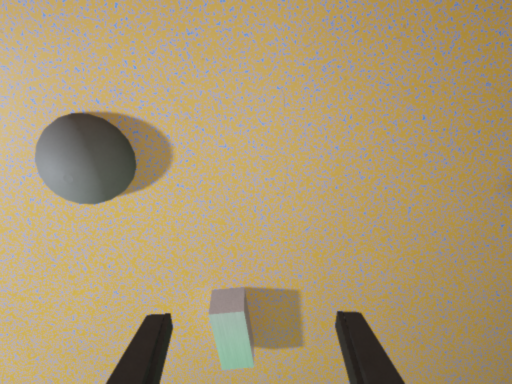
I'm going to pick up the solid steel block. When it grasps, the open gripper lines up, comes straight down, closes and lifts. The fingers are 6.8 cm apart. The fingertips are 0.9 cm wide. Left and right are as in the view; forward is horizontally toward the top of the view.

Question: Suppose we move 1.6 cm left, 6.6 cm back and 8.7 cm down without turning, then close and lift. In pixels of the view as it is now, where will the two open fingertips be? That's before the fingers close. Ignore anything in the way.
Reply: (185, 289) and (278, 288)

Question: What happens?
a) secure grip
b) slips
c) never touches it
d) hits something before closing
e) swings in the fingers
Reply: c

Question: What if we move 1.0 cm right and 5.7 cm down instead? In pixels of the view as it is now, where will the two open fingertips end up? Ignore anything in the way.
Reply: (211, 238) and (331, 236)

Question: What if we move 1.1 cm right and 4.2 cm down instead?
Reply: (209, 255) and (338, 254)

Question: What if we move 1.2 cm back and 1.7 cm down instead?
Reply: (182, 309) and (325, 307)

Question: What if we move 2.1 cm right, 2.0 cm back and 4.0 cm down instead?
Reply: (230, 287) and (354, 285)

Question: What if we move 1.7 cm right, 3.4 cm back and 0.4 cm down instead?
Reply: (218, 364) and (361, 362)

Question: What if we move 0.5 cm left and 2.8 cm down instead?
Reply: (174, 274) and (313, 272)
